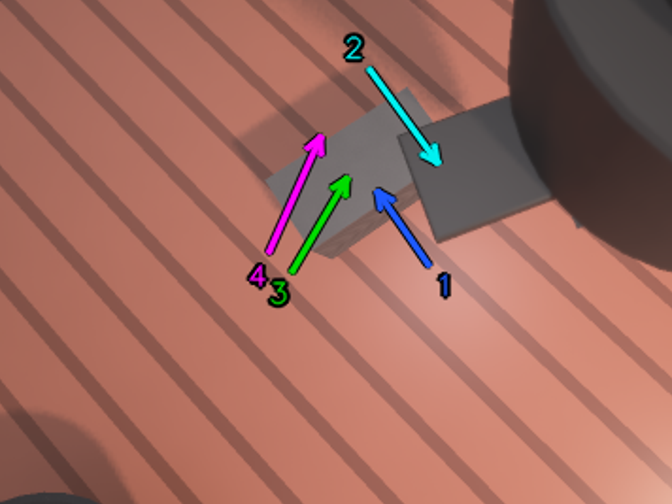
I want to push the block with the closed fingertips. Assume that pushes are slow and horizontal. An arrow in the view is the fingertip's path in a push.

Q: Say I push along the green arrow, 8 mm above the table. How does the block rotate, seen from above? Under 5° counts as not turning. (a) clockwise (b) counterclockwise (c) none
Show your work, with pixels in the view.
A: The push goes from [292, 271] to [346, 178].
In the view, it goes mostly up.
The center of mass is at [368, 175]. Projected to the push's height, it's at [372, 181].
The push's line passes left of the center of mass.
Pushing up, left of the center of mass, turns it clockwise.
Answer: a
